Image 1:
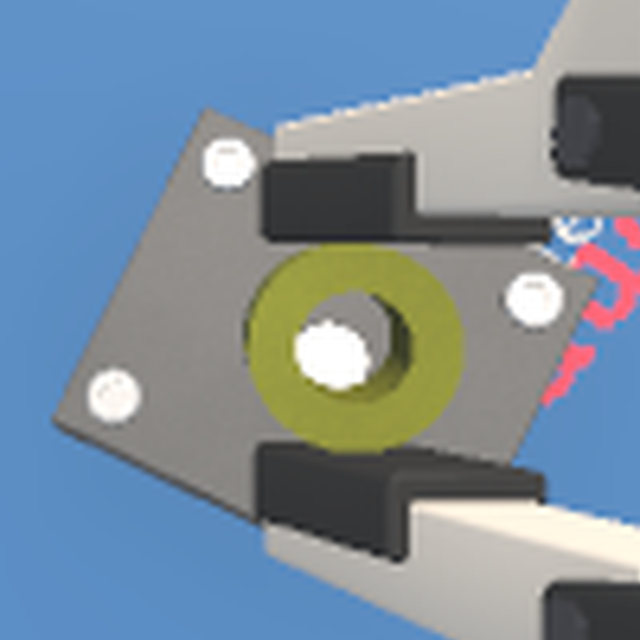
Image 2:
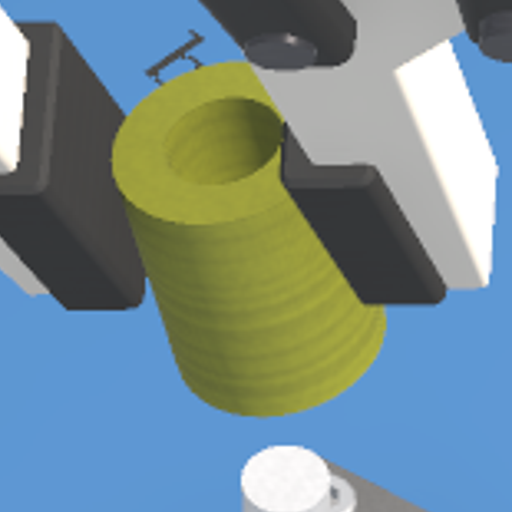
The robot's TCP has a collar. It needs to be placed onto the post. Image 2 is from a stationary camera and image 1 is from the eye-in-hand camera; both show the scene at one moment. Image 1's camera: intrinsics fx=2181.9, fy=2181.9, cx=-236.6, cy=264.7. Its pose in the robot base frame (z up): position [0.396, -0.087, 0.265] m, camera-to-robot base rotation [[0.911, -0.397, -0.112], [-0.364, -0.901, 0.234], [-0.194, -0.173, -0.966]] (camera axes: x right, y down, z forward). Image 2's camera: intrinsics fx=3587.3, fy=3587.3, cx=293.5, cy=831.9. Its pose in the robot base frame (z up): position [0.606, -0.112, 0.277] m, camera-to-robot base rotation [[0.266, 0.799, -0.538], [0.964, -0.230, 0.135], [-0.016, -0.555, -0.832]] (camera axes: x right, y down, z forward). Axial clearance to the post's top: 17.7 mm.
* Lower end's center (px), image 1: (339, 336)
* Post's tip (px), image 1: (328, 361)
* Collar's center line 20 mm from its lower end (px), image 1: (353, 347)
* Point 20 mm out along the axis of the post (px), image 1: (340, 332)
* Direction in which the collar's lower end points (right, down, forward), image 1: [0.20, -0.01, 0.98]
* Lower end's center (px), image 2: (281, 338)
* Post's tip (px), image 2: (285, 479)
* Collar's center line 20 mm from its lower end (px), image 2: (227, 158)
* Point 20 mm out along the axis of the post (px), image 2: (281, 318)
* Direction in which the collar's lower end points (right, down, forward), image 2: [0.20, 0.57, 0.80]
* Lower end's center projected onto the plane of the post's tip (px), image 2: (285, 479)
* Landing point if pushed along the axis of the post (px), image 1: (328, 361)

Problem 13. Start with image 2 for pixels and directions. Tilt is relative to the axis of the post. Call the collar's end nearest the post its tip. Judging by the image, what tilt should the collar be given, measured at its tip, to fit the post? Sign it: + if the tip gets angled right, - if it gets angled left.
-10°

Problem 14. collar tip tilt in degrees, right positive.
10

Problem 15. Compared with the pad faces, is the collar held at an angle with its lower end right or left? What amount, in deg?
0°

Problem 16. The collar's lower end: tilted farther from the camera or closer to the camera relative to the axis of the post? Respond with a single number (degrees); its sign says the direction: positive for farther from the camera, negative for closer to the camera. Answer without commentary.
-2

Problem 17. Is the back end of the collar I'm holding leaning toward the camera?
No.

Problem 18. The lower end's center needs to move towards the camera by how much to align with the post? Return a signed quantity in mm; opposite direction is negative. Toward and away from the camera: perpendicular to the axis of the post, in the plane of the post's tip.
0.0
